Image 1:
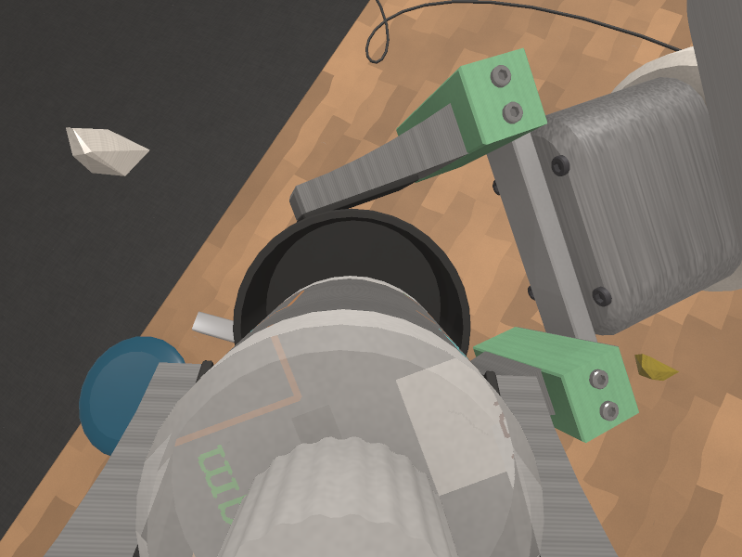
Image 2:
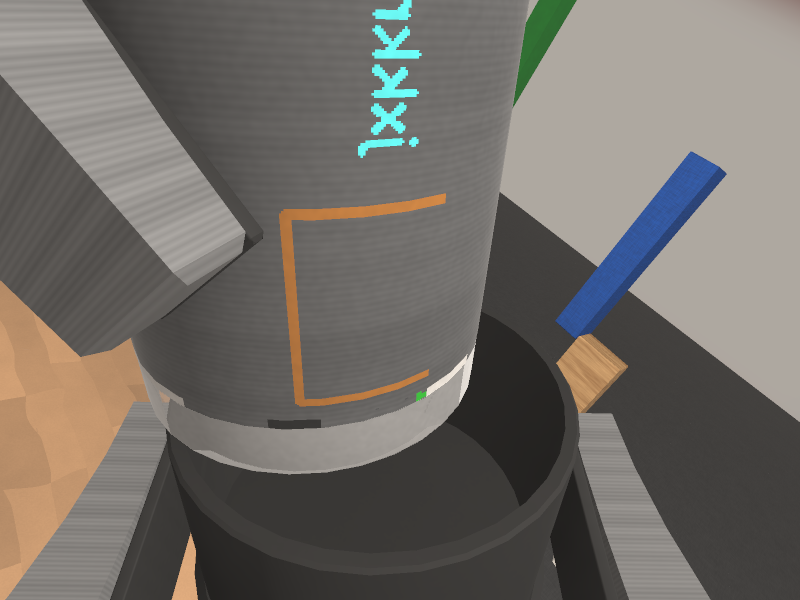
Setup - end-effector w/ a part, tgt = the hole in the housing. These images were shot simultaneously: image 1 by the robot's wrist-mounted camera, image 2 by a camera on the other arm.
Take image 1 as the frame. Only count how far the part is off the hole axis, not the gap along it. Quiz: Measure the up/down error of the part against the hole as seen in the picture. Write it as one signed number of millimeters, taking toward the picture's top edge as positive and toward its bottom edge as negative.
-9.0 mm
